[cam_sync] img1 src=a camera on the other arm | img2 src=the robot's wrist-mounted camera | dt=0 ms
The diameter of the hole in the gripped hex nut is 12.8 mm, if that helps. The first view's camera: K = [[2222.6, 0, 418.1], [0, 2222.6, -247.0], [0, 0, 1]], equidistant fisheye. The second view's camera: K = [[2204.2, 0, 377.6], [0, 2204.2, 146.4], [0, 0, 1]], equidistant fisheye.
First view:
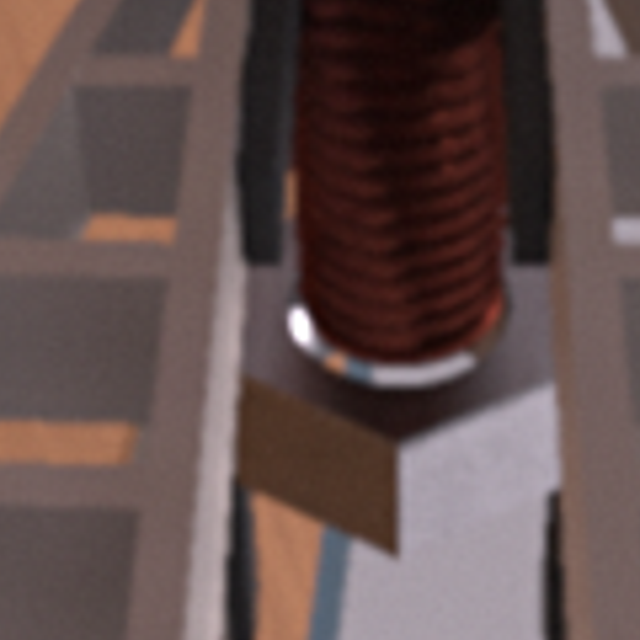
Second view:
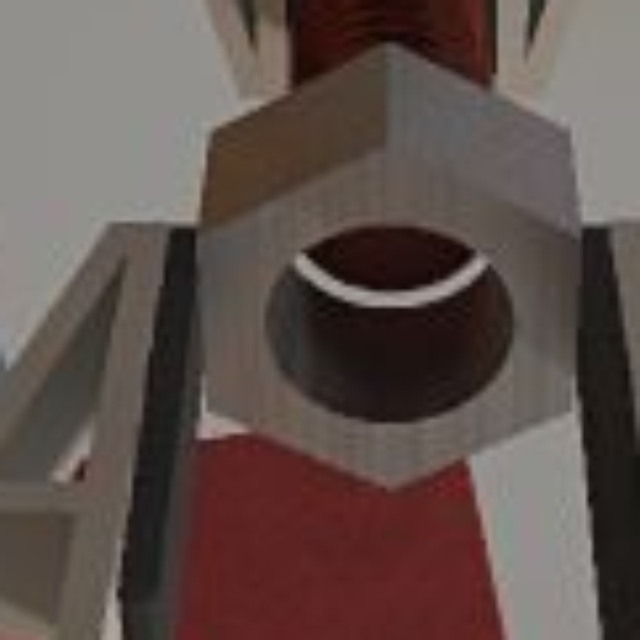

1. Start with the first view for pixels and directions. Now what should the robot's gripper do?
It's lined up and straight, so push it straight on.
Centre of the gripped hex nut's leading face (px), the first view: x=400, y=301
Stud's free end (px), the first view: x=400, y=298
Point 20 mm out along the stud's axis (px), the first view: x=402, y=510
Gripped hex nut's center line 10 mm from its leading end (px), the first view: x=400, y=412
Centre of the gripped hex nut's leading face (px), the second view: x=390, y=214
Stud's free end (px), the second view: x=391, y=212
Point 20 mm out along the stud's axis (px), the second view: x=391, y=450
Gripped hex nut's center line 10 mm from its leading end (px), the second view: x=389, y=325
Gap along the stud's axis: 0 mm
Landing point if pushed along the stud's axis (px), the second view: x=390, y=211
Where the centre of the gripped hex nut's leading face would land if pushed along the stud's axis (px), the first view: x=400, y=298
